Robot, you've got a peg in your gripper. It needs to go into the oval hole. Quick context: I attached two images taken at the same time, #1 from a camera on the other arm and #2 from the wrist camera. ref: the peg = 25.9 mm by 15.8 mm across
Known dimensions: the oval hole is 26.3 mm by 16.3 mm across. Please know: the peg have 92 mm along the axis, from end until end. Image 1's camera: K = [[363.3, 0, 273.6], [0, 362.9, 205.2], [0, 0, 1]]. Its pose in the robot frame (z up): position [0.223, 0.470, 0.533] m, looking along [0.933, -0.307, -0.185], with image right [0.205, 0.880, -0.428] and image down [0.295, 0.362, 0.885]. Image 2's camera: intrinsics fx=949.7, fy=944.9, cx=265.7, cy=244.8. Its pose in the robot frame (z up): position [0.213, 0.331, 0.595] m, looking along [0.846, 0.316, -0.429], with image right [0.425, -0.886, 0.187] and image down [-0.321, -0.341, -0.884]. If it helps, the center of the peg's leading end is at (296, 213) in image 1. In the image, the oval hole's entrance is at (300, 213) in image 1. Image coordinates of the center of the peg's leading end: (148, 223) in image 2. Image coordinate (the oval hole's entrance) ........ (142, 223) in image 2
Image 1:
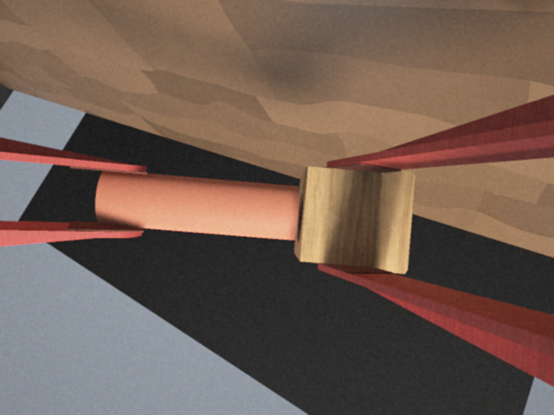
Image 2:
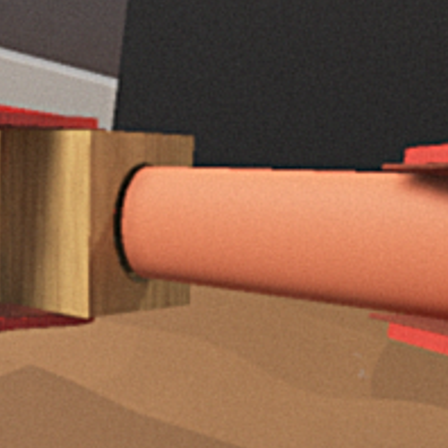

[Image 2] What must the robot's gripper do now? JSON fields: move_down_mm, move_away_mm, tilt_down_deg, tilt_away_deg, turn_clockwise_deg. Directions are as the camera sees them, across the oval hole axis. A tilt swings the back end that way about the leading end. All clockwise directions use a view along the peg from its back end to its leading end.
{"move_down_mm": 0.1, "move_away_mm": -0.1, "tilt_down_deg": 0, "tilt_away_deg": 0, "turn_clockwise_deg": 0}
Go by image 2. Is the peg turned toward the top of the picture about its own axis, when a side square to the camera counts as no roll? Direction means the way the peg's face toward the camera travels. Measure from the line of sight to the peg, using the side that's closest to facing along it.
No
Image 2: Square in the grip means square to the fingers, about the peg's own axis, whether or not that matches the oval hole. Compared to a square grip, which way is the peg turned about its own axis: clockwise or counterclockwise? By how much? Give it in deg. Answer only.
5 deg counterclockwise
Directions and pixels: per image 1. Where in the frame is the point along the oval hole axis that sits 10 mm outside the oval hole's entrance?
(279, 211)
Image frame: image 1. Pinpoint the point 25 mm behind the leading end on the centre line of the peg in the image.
(244, 208)
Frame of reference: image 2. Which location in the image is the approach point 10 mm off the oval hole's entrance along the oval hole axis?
(172, 225)
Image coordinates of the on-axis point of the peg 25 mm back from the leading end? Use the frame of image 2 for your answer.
(226, 229)
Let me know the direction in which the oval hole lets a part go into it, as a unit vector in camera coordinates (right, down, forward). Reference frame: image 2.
[-0.76, -0.07, 0.65]
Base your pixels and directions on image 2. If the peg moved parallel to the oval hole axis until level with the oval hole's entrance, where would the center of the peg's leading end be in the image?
(143, 222)
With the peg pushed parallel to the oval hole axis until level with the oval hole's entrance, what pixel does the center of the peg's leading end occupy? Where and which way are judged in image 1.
(300, 213)
